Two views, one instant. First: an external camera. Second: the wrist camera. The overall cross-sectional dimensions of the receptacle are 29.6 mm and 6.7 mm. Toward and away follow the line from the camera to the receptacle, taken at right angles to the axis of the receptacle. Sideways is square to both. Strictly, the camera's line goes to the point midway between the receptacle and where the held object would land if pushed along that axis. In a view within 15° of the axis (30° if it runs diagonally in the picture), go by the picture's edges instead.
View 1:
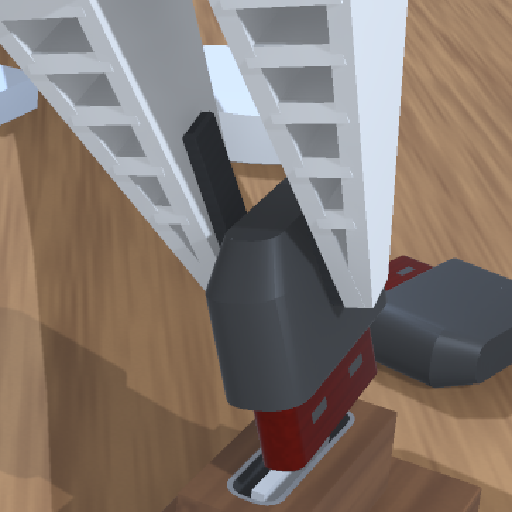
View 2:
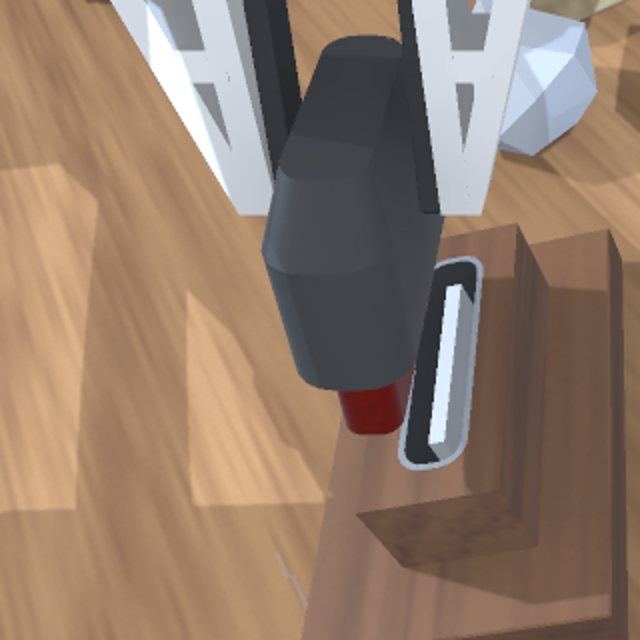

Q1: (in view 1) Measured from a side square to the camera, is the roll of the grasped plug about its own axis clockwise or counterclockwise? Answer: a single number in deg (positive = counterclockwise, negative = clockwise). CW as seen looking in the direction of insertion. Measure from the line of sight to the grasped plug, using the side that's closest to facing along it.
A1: -29

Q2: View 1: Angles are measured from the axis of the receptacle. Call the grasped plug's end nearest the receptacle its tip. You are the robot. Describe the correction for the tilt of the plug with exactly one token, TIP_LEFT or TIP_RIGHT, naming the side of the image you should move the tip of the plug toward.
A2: TIP_LEFT

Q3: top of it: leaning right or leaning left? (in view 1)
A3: left

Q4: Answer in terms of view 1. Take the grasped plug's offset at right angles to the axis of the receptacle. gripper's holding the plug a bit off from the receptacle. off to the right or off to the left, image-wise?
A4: to the right

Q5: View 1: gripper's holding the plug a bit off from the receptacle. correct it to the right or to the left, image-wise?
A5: to the left
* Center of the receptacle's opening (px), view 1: (293, 450)
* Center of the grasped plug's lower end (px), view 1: (323, 416)
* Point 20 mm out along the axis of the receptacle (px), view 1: (308, 320)
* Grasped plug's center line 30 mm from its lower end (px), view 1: (285, 216)
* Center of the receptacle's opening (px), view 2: (443, 355)
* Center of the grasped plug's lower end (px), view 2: (394, 336)
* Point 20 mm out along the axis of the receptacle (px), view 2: (370, 243)
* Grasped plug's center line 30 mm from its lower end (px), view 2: (348, 117)
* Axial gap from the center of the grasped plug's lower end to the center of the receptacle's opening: 6.0 mm
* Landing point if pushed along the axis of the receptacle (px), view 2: (415, 367)
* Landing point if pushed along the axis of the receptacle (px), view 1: (318, 455)

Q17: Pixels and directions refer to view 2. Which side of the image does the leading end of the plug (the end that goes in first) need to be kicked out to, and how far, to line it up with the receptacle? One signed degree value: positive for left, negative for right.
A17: -16°

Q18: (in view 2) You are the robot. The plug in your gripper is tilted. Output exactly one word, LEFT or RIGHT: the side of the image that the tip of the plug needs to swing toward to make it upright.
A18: RIGHT

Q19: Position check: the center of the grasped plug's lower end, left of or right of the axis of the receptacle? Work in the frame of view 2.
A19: Left

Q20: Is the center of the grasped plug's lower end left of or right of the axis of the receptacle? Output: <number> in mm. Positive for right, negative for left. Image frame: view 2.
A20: -3.4
